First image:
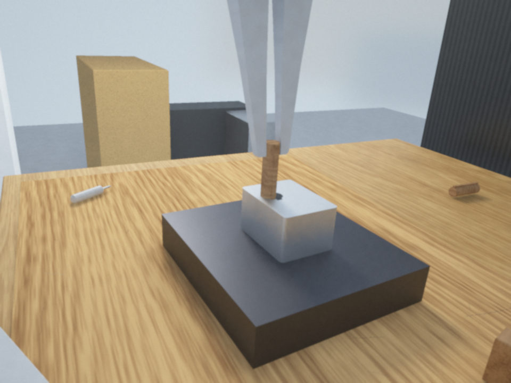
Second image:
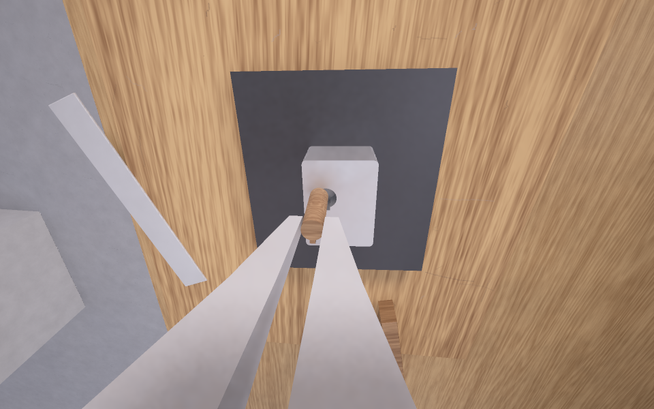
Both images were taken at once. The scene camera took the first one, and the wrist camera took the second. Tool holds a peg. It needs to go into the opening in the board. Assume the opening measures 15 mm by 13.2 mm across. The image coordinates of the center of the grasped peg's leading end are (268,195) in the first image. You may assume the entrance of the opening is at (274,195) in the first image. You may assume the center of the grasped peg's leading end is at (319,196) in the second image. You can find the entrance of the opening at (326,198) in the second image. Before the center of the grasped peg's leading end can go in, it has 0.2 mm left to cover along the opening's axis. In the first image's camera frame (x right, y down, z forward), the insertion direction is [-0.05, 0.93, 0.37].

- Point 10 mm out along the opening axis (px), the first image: (275,182)
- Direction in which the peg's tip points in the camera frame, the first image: [-0.05, 0.93, 0.37]
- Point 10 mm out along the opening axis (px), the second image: (325,205)
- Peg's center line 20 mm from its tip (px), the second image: (316,211)
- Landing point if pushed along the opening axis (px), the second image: (319,196)
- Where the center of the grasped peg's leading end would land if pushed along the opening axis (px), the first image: (268,195)
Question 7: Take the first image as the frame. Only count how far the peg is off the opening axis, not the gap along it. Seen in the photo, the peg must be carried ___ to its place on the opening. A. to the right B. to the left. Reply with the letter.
A
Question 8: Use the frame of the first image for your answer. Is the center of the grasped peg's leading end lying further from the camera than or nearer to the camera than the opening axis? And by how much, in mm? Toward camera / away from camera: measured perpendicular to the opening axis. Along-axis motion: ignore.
Nearer, 1.4 mm
